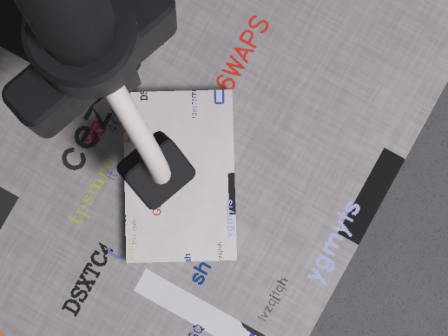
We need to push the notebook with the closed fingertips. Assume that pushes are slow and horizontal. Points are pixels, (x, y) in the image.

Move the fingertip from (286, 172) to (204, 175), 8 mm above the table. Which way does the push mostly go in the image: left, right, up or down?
left

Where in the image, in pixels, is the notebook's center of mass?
(179, 176)

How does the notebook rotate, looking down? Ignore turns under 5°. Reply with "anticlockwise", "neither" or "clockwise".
neither
